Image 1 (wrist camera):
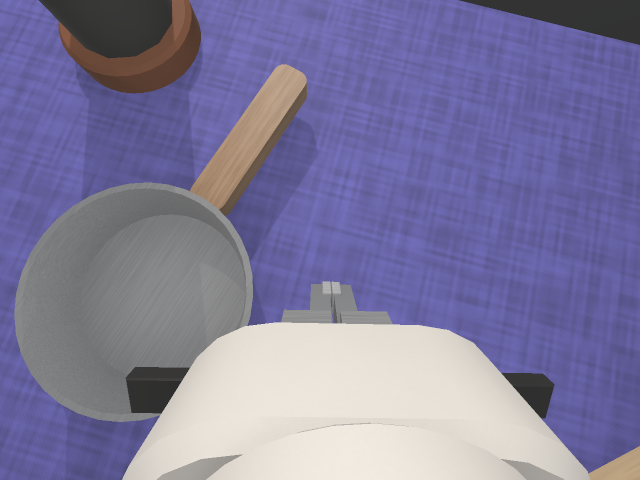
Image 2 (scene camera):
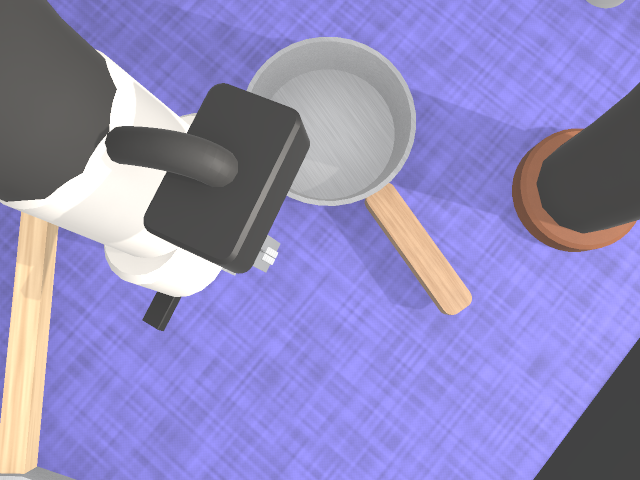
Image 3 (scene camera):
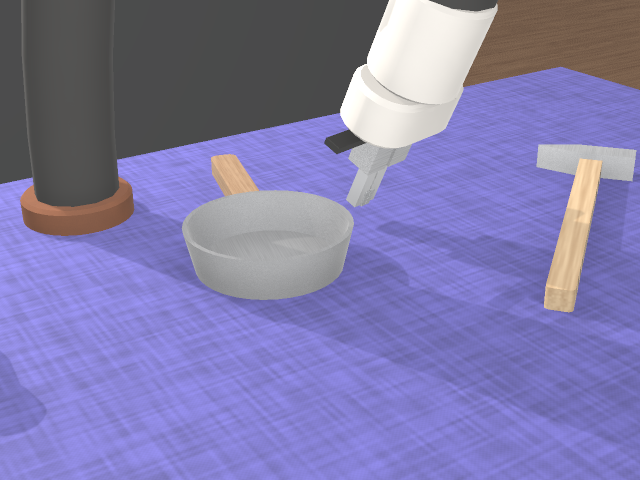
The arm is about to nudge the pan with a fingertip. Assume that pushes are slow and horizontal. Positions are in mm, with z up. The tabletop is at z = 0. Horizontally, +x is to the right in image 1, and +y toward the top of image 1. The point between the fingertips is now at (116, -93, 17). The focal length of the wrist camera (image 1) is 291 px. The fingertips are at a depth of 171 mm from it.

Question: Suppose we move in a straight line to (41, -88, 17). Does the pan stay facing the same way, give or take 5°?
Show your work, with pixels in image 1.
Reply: The push goes from (330, 291) to (202, 283).
In image 1, it goes mostly left.
The center of mass is at (166, 280). Projected to the push's height, it's at (161, 280).
The push's line passes through the center of mass.
Pushing left, through the center of mass, slides it with almost no turn.
Answer: Yes

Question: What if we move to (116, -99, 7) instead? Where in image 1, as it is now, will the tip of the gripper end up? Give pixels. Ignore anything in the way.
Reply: (329, 302)

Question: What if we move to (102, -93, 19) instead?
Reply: (306, 291)
